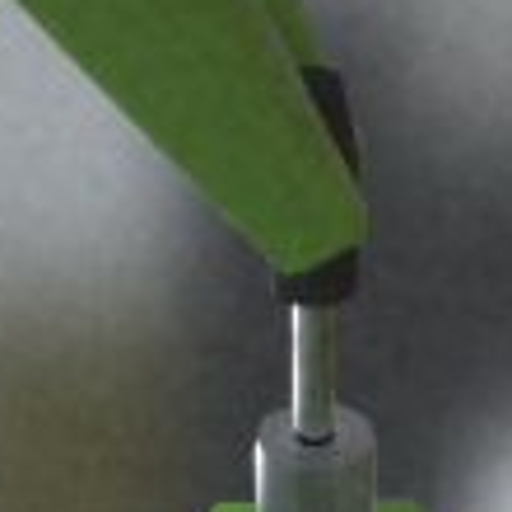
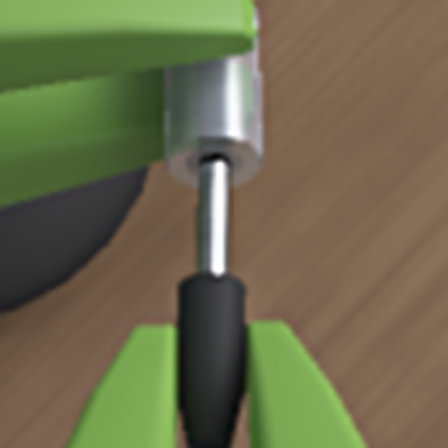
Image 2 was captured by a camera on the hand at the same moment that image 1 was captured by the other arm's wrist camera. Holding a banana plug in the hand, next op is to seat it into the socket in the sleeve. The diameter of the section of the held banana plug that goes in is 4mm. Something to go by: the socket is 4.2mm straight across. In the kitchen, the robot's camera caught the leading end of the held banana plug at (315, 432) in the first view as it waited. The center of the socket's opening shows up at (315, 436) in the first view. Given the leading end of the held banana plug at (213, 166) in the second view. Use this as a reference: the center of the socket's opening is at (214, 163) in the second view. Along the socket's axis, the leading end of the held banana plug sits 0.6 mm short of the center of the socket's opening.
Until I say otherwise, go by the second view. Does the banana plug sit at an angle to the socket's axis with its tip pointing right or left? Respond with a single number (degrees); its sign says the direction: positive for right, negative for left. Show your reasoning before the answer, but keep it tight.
Tip at (213, 166)
30 mm back along its center line: (210, 374)
If it were straight, that would be at (219, 374)
The difference has a component of 8.8 px left
At about 8.07 px/mm, that's 8.8 / 8.07 = 1.1 mm
Its back end leans asin(1.1 / 30) = 2° that way, so its tip points right
Answer: +2

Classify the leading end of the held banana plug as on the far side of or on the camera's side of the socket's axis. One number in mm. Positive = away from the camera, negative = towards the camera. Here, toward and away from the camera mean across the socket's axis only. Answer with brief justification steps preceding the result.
The second view: tip at (213, 166), socket at (214, 163)
The first view: tip at (315, 432), socket at (315, 436)
Let g be the gap along the axis, d the offset away from the second view's camera, and s the offset to the right in the second view
s ≈ -0.1 mm
In the second view it looks 0.5 mm out along the axis: 0.84 g + 0.54 d = 0.5
In the first view it looks 0.0 mm across the axis (right is positive): 1.0 d - 0.01 s = 0.0
Solving: g = 0.6 mm, d = 0.0 mm
Answer: 0.0
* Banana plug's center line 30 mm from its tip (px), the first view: (312, 174)
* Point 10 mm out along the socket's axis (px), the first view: (314, 354)
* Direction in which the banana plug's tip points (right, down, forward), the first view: [0.03, 0.74, 0.67]
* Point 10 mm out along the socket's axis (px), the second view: (216, 229)
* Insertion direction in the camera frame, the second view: [-0.01, -0.92, 0.39]
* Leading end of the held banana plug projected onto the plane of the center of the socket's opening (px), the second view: (213, 163)
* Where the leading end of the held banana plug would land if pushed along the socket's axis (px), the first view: (315, 436)

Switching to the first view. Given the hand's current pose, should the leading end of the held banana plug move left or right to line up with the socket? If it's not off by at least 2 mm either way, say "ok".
ok
